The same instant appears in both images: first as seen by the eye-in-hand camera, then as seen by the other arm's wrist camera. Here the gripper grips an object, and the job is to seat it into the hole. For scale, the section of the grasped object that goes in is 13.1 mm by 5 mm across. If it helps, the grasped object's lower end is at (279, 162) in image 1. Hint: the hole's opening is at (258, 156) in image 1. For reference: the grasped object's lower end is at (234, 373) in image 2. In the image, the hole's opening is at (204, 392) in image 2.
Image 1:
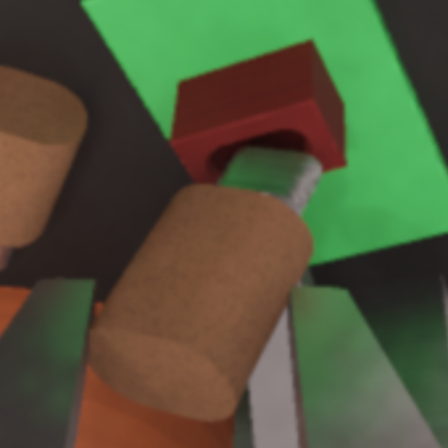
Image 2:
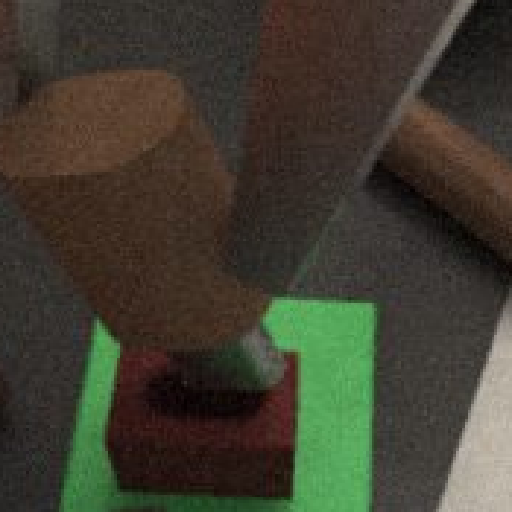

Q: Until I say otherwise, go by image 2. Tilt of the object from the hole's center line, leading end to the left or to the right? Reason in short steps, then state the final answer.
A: Leading end at (234, 373)
30 mm back along its center line: (121, 183)
If it were straight, that would be at (221, 205)
The difference has a component of 98.7 px to the left
At about 10.66 px/mm, that's 98.7 / 10.66 = 9.3 mm
Its rear end leans asin(9.3 / 30) = 18° that way, so its leading end points to the right
=> right
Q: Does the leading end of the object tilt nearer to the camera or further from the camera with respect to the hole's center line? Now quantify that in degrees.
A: 11° nearer
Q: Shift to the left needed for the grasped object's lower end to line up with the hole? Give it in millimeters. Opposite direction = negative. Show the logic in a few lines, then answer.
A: Leading end at (234, 373), hole at (204, 392)
Gap along the axis ≈ 3.5 mm
Pushed straight in, it lands at (235, 388)
Its miss has a component of 31.5 px to the right
Scale that way ≈ 8.57 px/mm
Offset = 31.5 / 8.57 = 3.7 mm
=> 3.7
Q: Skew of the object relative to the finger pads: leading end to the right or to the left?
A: right
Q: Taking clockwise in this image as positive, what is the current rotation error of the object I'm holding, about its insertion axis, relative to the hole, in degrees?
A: +10°
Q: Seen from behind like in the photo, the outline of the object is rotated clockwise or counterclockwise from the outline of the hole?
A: clockwise
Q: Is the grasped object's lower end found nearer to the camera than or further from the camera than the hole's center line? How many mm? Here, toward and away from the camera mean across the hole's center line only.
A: 0.1 mm further
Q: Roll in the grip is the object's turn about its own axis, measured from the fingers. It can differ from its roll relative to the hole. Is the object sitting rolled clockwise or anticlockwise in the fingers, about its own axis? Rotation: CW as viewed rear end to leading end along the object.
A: anticlockwise
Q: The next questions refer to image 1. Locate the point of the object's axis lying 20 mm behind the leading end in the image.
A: (219, 265)
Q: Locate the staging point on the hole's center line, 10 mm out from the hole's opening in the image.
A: (255, 206)
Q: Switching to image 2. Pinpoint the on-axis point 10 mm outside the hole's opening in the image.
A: (198, 346)
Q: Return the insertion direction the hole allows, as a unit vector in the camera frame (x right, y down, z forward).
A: [-0.05, 0.54, 0.84]
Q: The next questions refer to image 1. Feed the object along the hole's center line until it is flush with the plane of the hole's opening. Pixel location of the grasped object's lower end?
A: (279, 145)
